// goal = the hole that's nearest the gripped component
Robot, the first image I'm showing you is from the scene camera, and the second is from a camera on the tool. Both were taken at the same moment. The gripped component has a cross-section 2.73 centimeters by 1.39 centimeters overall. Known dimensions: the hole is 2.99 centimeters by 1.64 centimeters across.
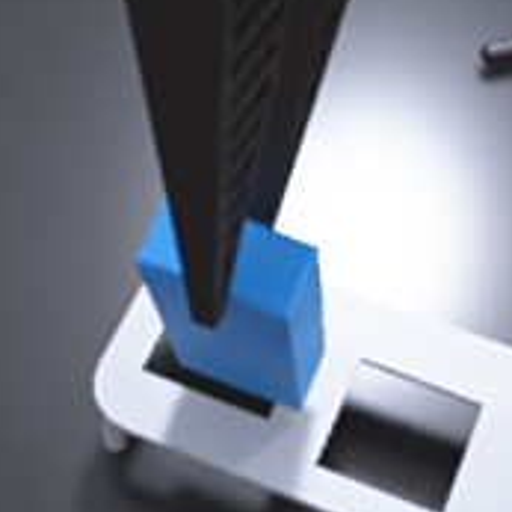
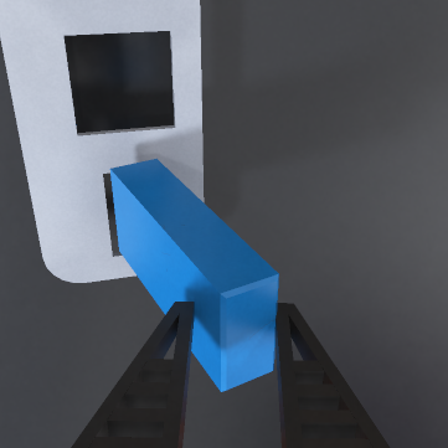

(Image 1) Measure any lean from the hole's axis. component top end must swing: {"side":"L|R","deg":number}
{"side":"R","deg":5}
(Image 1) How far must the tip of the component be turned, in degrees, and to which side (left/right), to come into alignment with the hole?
5 degrees, left
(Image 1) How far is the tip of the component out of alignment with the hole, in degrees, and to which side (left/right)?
5 degrees, right
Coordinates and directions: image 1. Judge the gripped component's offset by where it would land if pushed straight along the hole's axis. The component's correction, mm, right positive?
-7.2 mm
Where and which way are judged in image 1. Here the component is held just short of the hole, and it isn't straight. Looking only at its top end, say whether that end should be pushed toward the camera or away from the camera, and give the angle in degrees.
Away from the camera, 14°
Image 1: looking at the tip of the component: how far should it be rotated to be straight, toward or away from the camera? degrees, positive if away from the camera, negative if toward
-14°
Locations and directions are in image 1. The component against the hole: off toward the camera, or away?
toward the camera
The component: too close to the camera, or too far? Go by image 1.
Too close
